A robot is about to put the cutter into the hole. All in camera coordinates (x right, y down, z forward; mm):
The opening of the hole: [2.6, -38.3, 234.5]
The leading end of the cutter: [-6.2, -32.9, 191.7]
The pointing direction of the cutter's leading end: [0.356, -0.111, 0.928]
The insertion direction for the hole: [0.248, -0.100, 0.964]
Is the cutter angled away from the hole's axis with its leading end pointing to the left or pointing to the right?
right
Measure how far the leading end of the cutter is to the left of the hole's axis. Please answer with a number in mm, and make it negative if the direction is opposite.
-2
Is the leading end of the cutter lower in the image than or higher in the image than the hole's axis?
lower
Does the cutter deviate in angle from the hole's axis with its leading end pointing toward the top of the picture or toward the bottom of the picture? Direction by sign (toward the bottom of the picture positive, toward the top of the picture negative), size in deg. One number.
-1
